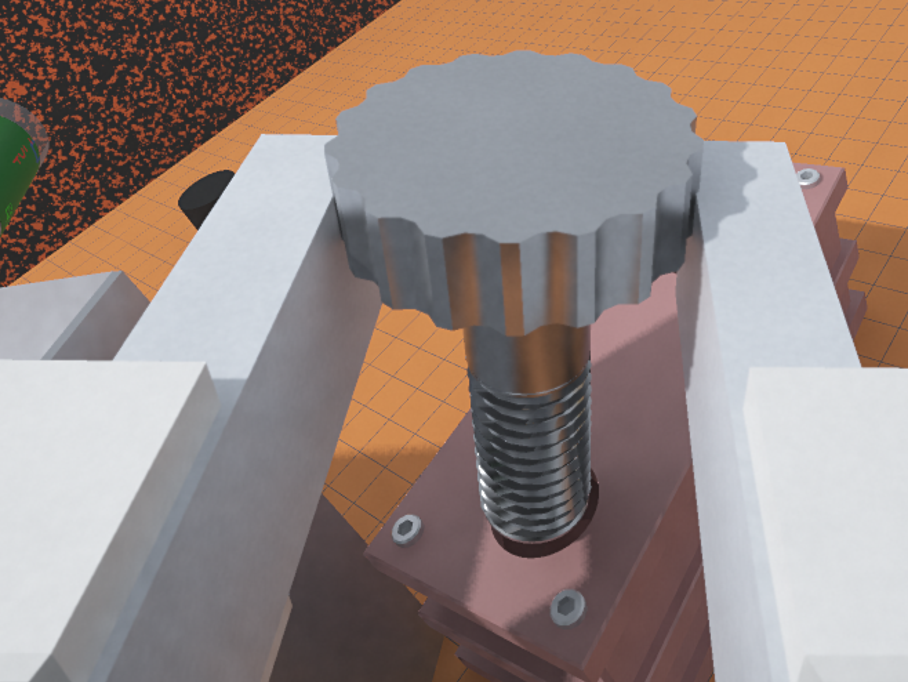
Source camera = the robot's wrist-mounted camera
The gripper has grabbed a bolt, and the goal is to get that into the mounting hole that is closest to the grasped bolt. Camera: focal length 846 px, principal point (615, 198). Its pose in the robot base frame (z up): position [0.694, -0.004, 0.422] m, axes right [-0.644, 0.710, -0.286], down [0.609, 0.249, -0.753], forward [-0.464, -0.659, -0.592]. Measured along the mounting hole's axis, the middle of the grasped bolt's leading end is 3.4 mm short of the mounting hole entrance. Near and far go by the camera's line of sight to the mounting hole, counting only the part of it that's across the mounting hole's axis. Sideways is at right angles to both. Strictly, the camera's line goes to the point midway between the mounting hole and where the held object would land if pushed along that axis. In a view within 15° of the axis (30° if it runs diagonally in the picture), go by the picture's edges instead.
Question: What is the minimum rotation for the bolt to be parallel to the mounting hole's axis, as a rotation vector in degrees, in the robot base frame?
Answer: [11, 15, 0]
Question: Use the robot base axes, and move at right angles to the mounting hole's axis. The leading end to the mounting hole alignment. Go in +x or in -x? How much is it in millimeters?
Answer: -x, 0.8 mm
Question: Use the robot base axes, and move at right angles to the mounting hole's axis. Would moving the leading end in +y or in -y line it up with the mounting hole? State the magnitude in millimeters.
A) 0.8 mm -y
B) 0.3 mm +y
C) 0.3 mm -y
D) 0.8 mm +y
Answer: A
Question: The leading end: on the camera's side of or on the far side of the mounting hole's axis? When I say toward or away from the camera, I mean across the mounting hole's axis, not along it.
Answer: camera's side
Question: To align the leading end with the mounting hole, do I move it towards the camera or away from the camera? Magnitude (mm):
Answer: away, 1.0 mm
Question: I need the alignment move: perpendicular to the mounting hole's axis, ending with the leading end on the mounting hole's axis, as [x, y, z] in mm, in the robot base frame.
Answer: [-0.8, -0.8, 0.0]
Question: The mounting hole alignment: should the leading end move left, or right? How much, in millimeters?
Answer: right, 0.6 mm
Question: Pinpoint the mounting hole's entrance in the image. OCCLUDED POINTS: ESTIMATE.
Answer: (544, 502)
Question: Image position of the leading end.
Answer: (535, 497)
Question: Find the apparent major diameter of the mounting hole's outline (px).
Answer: 120 px
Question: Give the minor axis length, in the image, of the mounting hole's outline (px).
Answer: 93 px
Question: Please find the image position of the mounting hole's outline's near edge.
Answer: (570, 544)
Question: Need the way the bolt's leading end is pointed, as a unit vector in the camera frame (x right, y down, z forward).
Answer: [-0.02, 0.82, 0.57]
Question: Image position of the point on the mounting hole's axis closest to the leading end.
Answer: (536, 490)
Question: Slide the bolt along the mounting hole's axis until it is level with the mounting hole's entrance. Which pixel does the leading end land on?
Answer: (543, 509)
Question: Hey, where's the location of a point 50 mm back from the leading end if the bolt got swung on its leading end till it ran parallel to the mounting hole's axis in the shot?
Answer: (380, 249)
